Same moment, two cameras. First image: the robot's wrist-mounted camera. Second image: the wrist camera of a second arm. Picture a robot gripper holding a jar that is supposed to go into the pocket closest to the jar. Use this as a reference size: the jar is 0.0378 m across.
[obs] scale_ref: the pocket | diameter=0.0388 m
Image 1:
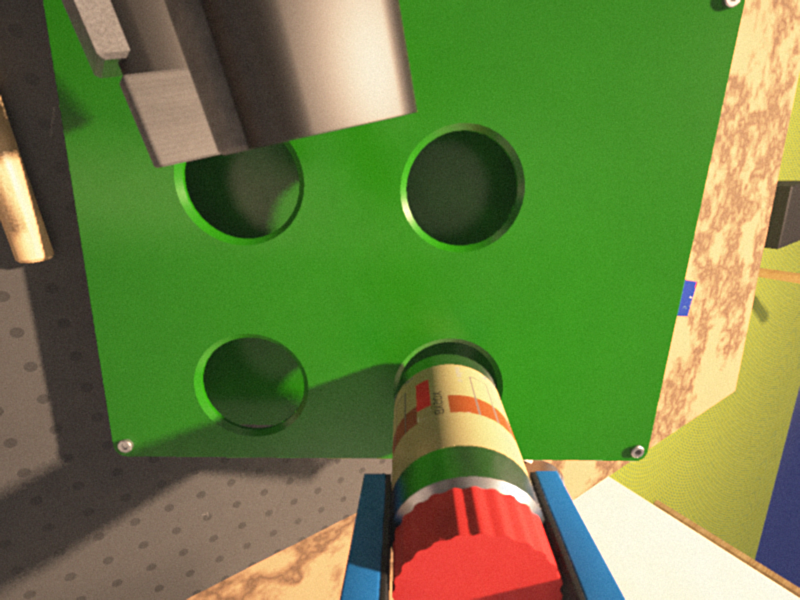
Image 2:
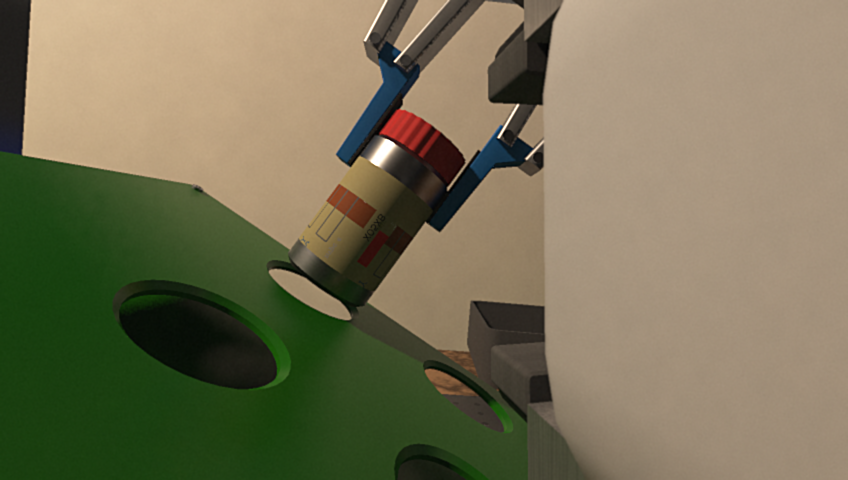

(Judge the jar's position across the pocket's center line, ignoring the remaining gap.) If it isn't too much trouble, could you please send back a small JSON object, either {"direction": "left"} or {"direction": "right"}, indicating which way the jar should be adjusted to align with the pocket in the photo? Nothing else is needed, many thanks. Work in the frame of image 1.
{"direction": "right"}
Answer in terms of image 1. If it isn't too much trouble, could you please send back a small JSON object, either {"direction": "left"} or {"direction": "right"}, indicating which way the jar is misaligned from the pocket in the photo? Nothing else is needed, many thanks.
{"direction": "left"}
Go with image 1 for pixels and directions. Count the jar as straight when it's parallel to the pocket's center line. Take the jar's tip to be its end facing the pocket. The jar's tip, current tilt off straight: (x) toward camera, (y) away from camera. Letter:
x
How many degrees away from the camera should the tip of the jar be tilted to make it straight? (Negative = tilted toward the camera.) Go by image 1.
5°
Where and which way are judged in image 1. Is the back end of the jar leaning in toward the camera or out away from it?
away
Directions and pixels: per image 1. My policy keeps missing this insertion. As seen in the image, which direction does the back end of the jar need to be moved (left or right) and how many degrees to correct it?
Right, 4 degrees
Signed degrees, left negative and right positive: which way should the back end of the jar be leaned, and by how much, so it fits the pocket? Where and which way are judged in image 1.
+4°
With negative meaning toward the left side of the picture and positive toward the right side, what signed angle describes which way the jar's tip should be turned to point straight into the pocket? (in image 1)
-4°
